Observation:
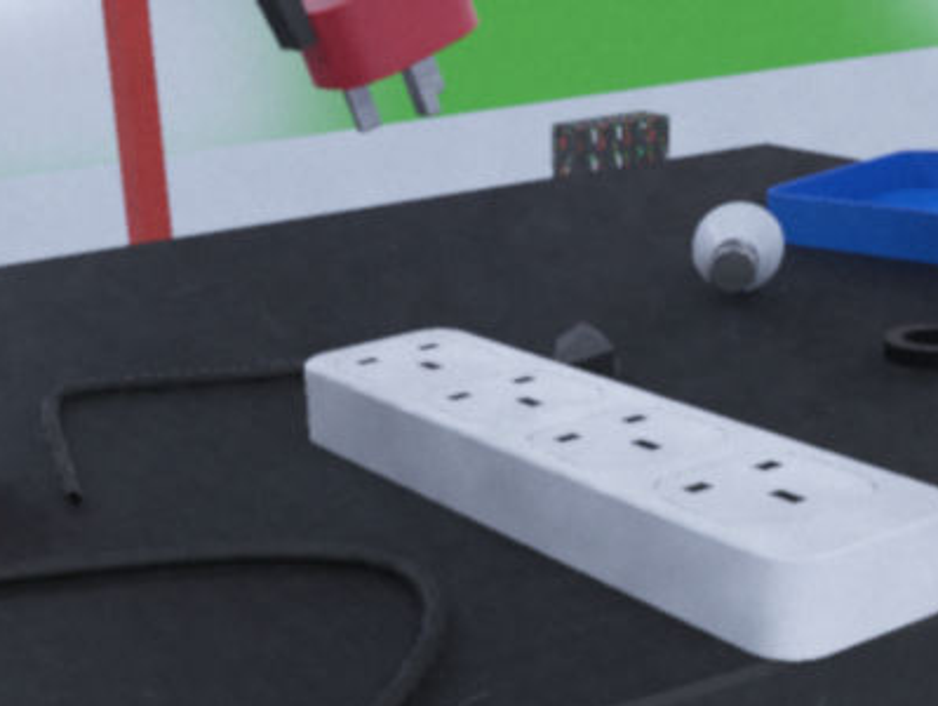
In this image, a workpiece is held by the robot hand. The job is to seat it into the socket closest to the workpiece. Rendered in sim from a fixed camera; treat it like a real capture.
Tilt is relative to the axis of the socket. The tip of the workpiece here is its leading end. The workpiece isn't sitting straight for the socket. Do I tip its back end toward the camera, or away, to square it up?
Away
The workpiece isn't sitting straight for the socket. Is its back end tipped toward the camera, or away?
Toward
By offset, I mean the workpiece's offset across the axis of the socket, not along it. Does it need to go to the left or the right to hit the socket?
left
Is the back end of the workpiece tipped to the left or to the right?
left
